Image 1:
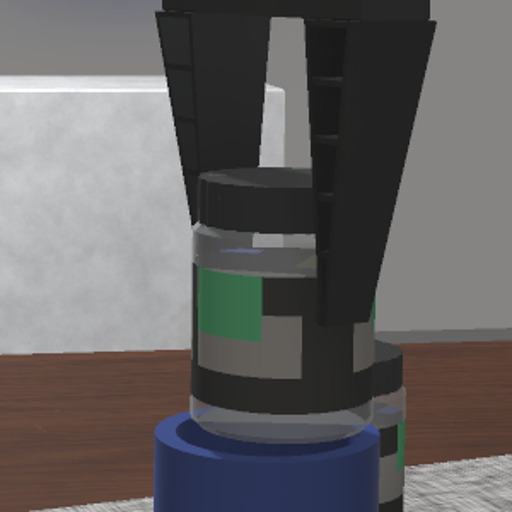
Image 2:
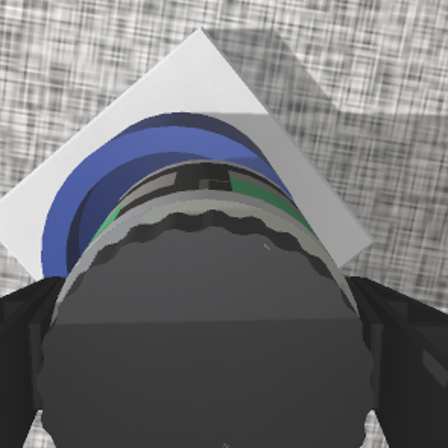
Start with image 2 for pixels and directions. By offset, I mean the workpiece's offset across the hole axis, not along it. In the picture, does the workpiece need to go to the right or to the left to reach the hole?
It needs to go to the left.
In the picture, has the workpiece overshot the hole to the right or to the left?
It has overshot to the right.
